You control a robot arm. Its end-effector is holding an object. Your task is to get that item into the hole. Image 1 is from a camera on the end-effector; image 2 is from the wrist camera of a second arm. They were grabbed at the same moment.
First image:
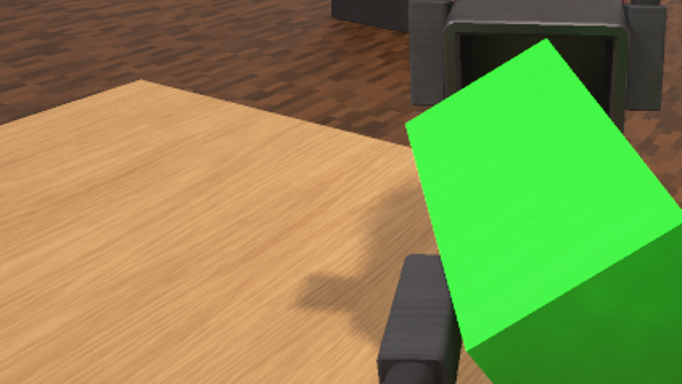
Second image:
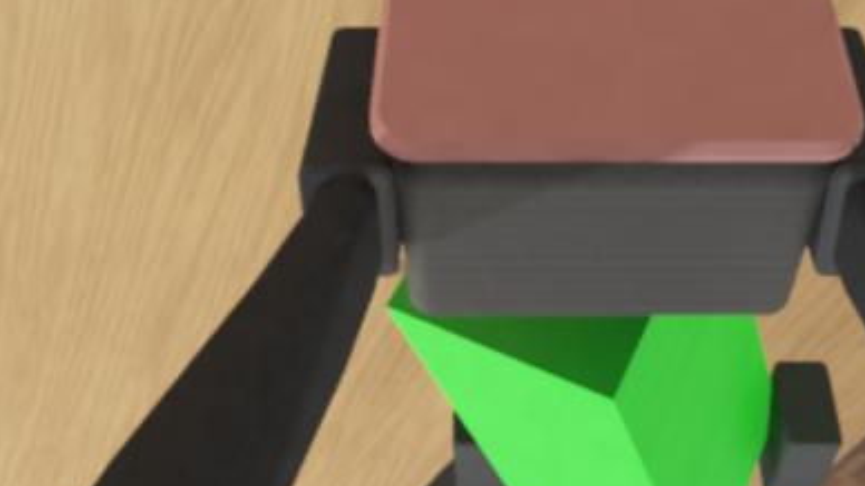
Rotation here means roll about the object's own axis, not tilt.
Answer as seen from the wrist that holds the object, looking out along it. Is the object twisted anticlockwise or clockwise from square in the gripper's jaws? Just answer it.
Anticlockwise

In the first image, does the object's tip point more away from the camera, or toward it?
Away

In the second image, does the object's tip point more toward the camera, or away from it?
Toward
